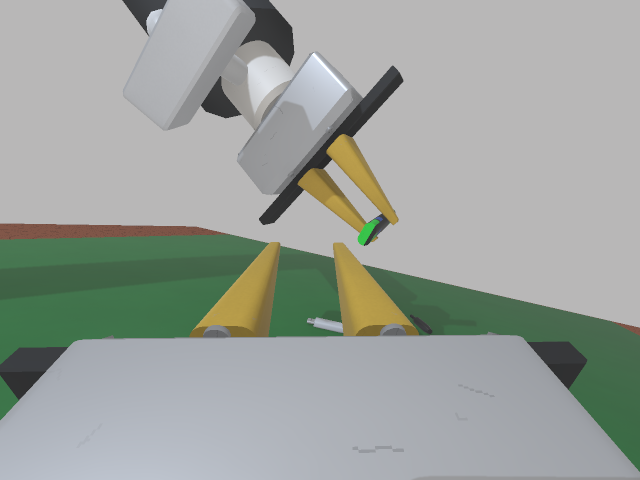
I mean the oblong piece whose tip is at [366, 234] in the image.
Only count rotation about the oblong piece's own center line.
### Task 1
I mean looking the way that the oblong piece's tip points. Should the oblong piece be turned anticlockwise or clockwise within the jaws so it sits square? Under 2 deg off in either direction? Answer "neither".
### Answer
anticlockwise
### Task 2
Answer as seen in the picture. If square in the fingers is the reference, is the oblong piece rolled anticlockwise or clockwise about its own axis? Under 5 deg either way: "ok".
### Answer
anticlockwise
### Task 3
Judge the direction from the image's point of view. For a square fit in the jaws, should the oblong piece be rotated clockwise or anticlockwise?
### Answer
clockwise
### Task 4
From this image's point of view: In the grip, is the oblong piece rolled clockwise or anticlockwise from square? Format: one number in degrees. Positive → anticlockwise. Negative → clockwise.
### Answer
18
